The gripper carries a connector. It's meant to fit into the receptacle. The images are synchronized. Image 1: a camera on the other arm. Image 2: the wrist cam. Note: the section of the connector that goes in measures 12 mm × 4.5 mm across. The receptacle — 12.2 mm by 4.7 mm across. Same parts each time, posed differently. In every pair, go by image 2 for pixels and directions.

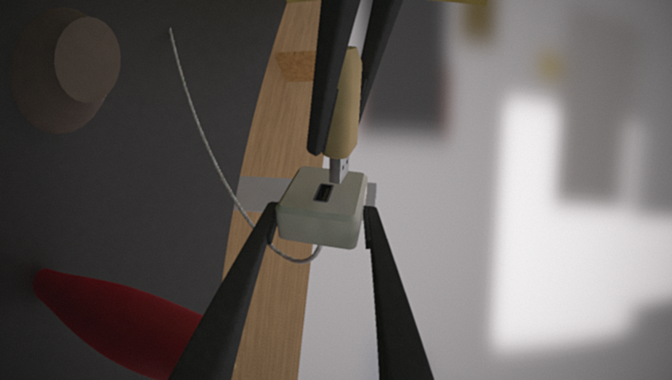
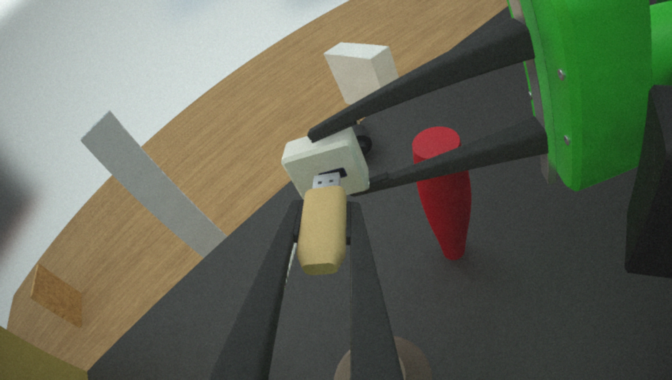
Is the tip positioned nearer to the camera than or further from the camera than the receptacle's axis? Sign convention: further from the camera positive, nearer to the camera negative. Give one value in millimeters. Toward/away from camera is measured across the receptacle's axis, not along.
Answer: -6

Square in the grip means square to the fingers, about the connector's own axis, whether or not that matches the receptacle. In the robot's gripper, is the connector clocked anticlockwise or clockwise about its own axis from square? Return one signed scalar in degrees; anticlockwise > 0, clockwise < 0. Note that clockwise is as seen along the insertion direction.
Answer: 13

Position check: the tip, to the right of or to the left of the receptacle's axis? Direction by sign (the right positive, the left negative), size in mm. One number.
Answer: -3
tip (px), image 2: (327, 177)
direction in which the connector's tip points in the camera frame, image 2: [0.03, -0.68, 0.73]

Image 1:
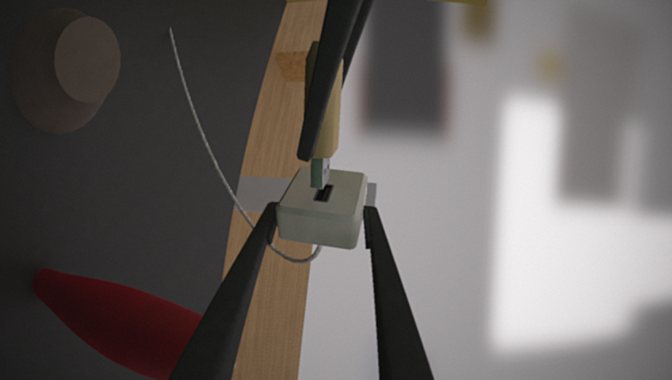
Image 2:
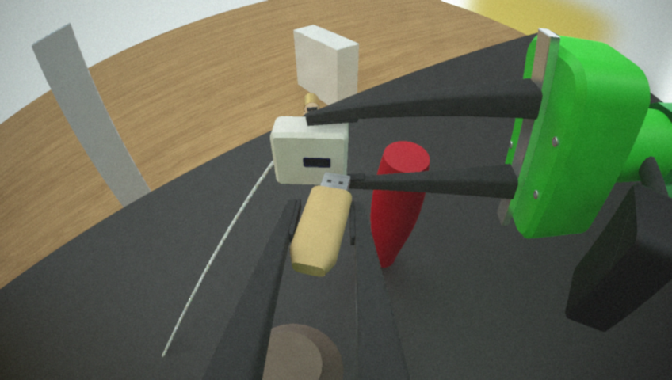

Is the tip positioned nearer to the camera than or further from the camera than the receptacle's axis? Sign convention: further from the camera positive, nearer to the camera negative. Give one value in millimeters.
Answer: -2

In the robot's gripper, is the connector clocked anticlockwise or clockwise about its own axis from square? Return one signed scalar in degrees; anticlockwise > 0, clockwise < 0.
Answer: 0

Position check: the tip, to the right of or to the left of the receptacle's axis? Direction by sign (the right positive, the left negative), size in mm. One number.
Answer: 11
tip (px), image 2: (337, 177)
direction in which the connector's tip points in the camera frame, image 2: [0.21, -0.69, 0.69]

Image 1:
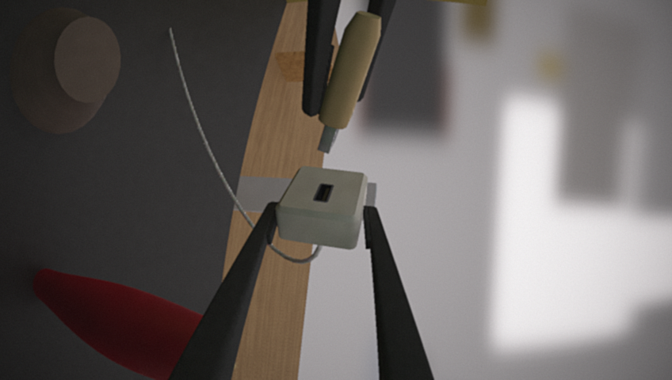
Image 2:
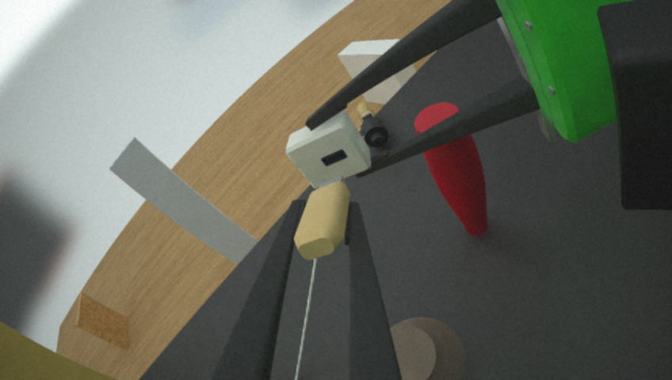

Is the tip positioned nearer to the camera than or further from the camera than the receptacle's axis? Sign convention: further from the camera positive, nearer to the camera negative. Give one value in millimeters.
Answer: -2

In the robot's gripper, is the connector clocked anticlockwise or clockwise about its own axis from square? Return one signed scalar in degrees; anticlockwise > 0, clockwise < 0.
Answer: 29

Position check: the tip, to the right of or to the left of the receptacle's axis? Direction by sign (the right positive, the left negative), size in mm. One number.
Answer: 0
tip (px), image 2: (332, 183)
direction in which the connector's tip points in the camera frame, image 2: [0.11, -0.46, 0.88]

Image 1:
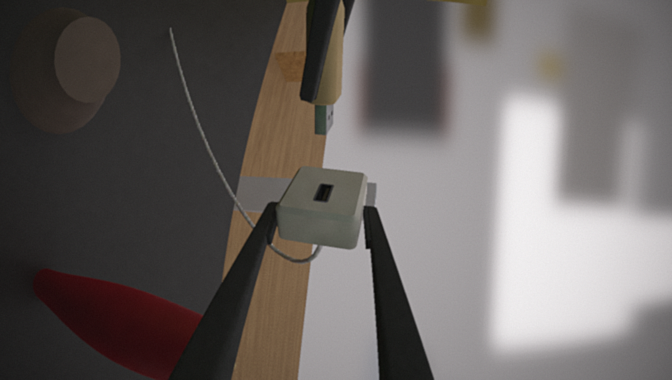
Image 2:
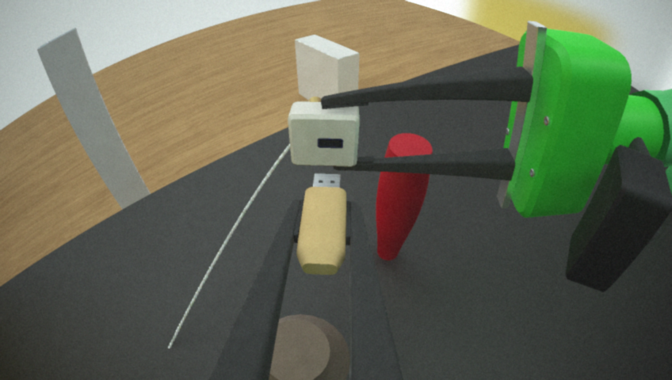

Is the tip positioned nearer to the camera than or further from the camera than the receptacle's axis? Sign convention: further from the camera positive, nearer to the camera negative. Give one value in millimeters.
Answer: 0

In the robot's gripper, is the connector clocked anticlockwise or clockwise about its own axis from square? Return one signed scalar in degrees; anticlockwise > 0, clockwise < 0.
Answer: 0

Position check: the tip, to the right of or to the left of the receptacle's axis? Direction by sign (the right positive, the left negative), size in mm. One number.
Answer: 0
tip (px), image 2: (327, 177)
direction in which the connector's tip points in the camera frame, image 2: [0.03, -0.68, 0.73]

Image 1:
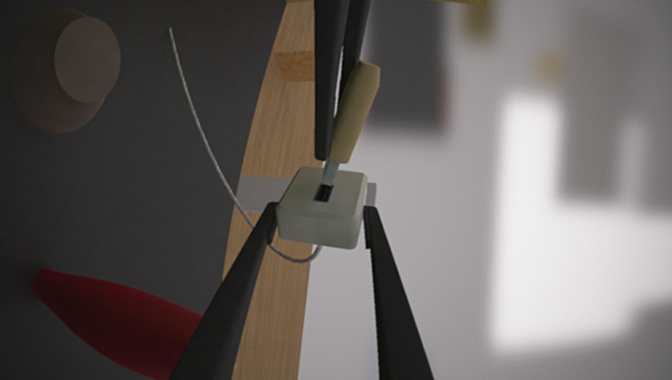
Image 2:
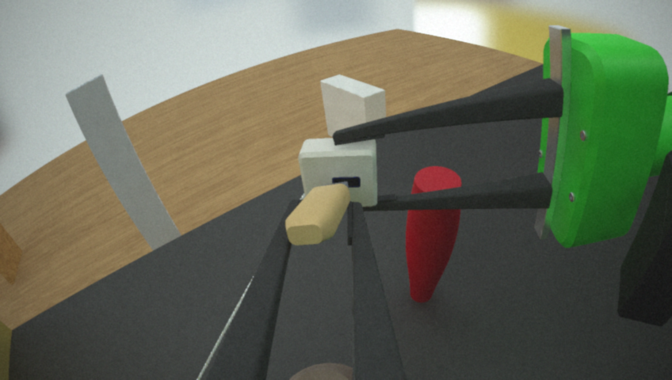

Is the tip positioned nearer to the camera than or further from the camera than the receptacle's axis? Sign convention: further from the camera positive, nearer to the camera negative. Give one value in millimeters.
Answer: 1

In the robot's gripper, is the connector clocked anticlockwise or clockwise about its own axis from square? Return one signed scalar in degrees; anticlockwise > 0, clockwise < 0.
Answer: 14

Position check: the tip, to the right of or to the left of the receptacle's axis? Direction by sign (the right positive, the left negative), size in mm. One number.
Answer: -5
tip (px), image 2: (336, 187)
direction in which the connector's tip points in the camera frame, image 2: [0.21, -0.32, 0.92]
